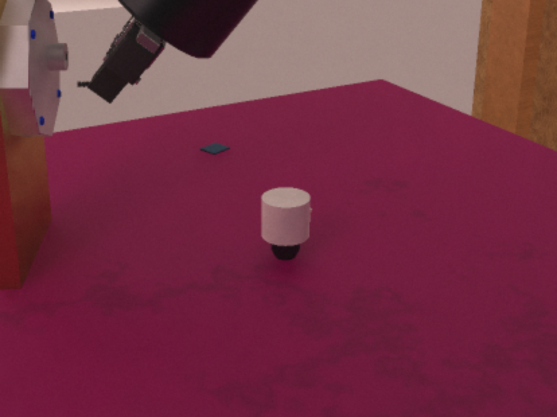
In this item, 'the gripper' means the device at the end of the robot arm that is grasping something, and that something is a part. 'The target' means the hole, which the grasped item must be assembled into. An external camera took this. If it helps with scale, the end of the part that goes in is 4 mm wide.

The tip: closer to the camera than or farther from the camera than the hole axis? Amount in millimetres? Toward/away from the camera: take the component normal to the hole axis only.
Hard to tell from this view: somewhere between 1.0 mm farther and 18.0 mm farther. I'd look again from closer, or from another side.
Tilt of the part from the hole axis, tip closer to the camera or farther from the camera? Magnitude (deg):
Hard to tell from this view: probably between 41.0° closer and 4.0° farther. A closer look or another angle would help.
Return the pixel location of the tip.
(77, 84)
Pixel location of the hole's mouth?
(66, 56)
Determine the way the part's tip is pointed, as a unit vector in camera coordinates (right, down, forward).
[-0.97, -0.01, -0.22]
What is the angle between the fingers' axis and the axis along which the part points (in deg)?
54.2°
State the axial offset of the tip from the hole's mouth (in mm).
4.8 mm
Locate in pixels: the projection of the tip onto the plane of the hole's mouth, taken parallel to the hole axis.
(68, 84)
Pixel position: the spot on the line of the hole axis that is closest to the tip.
(74, 56)
